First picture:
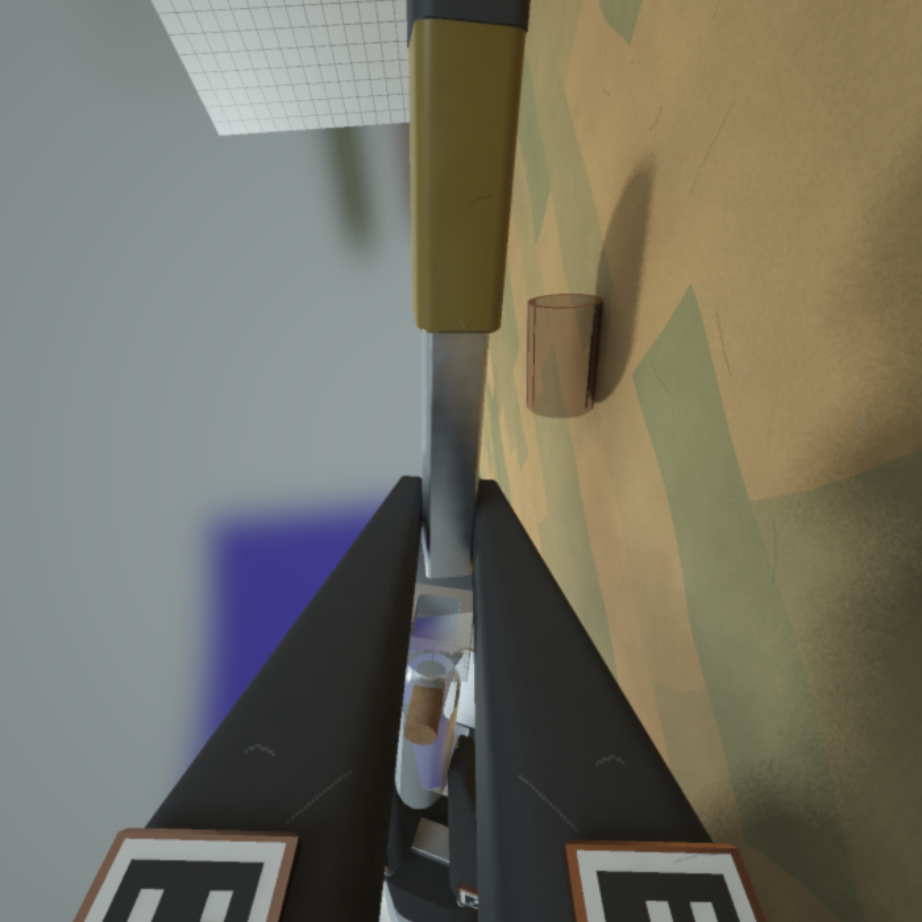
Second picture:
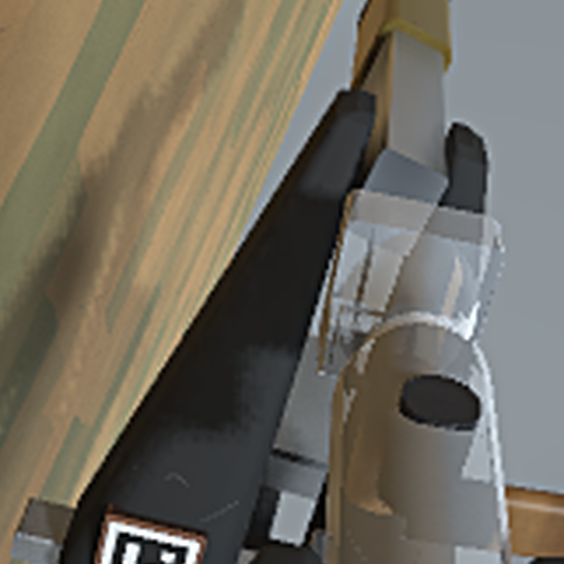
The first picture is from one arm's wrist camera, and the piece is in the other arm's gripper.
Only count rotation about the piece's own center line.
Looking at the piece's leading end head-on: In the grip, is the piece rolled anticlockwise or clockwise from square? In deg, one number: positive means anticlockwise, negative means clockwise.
12
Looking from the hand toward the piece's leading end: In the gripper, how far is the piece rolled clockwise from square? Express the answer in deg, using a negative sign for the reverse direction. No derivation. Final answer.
12
